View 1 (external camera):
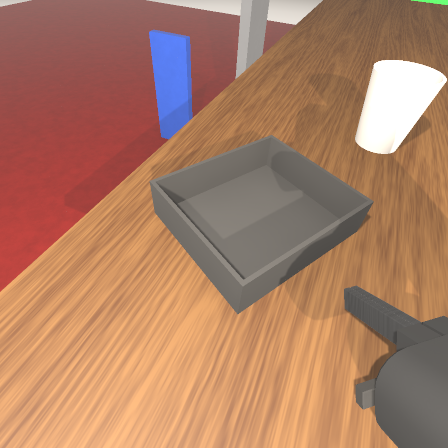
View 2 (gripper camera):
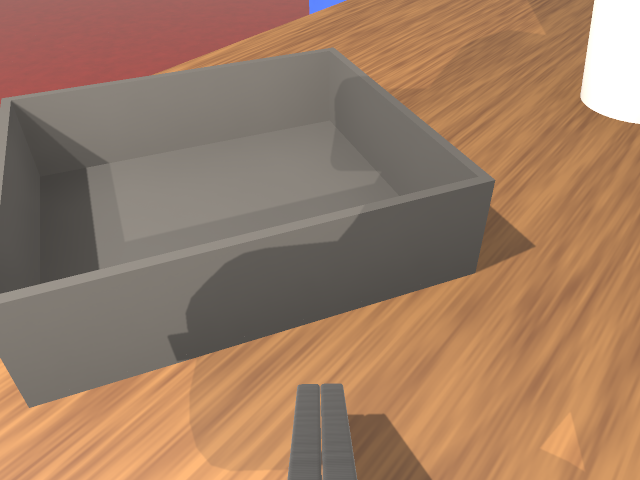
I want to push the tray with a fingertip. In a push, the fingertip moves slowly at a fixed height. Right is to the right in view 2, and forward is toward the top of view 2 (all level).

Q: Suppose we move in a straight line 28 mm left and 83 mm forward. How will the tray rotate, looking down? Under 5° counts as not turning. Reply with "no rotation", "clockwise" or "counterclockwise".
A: no rotation

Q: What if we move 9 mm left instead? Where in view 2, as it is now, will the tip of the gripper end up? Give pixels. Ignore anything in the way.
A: (285, 416)

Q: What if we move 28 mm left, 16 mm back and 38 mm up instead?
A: (179, 376)
